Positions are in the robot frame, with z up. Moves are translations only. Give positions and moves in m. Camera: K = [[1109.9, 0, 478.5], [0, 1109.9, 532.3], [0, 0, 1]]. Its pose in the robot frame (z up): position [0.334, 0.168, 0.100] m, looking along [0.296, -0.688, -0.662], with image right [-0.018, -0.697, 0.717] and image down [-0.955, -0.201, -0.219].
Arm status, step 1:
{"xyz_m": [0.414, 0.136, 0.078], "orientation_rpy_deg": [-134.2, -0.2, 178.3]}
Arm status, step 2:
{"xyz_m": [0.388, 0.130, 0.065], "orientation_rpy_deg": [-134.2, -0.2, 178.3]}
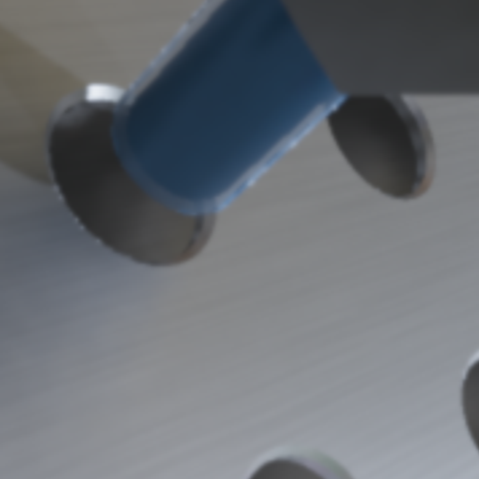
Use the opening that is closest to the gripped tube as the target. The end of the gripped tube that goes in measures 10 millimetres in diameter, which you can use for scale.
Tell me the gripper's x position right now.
0.388
